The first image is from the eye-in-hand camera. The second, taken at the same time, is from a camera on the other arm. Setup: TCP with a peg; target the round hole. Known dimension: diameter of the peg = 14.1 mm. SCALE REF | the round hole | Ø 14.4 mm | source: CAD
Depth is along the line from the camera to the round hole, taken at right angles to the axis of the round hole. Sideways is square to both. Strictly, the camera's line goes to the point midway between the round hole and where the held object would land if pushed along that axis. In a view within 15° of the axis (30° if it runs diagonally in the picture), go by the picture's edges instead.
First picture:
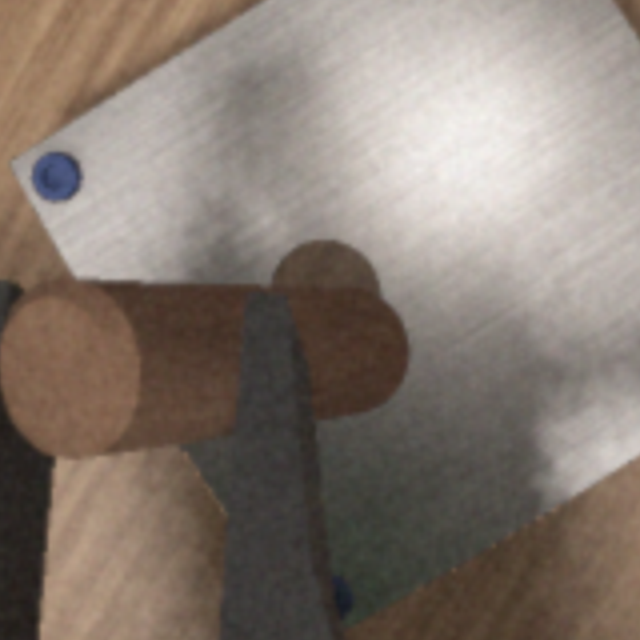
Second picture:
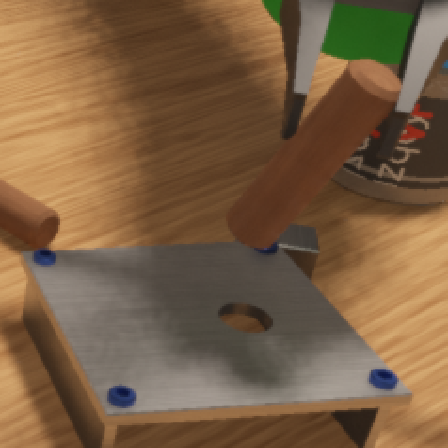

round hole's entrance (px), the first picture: [325, 294]
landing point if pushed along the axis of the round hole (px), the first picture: [370, 321]
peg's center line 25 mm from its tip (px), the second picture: [305, 163]
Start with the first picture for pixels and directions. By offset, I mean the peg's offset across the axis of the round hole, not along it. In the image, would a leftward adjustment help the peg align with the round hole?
Yes
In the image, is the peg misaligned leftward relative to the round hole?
No
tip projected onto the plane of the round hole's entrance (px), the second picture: [225, 305]
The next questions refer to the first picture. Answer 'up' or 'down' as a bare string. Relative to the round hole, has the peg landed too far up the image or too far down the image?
down
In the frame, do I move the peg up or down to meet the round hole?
up
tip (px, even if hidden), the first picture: [356, 349]
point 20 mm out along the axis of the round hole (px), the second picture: [264, 253]
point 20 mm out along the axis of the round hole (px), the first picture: [307, 314]
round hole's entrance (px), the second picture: [245, 317]
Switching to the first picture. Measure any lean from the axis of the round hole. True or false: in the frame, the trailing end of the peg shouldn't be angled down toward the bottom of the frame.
False
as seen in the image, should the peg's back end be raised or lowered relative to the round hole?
it should be lowered.
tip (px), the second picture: [246, 232]
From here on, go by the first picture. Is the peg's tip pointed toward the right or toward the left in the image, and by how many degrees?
Toward the right, 21°
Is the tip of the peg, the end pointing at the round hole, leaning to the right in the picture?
Yes
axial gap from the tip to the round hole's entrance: 23 mm
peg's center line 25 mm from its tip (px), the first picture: [240, 359]
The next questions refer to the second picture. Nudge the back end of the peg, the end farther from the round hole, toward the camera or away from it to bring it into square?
Away from it
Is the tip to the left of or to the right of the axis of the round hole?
left
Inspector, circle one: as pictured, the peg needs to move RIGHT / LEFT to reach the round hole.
Right
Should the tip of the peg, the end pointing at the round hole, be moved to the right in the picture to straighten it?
Yes
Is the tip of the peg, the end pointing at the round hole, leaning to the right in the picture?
No
